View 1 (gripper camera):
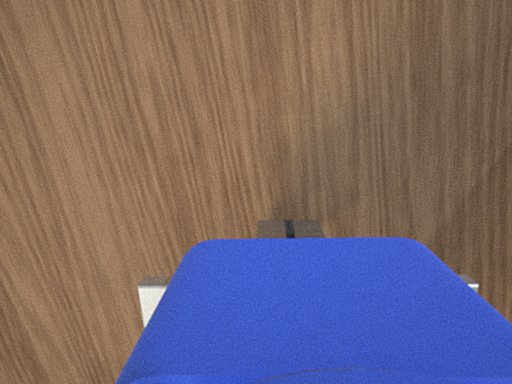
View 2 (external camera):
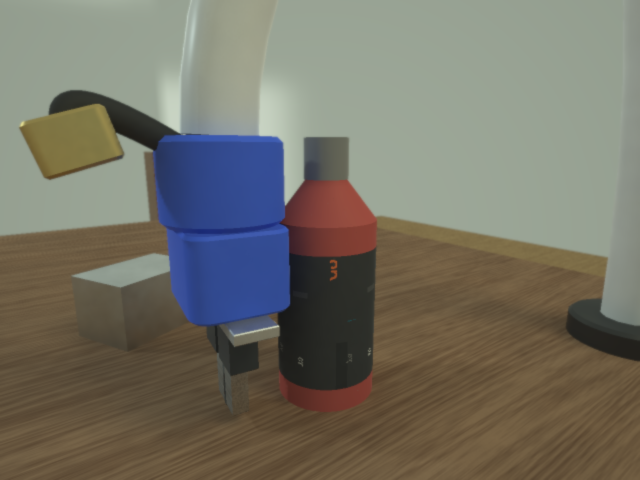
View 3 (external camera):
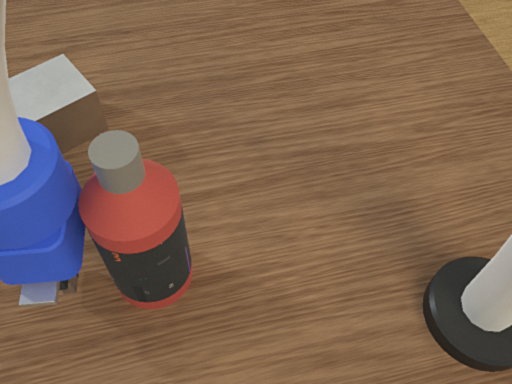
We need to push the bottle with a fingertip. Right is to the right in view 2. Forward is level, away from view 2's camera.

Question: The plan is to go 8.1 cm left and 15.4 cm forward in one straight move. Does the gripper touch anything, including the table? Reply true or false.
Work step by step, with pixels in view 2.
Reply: Path of the gripper's tip: [233, 401] to [183, 307]
Height above the table: 0.7 cm to 0.7 cm
After 12.1 cm, a finger hits the steel block at [175, 269].
Answer: true
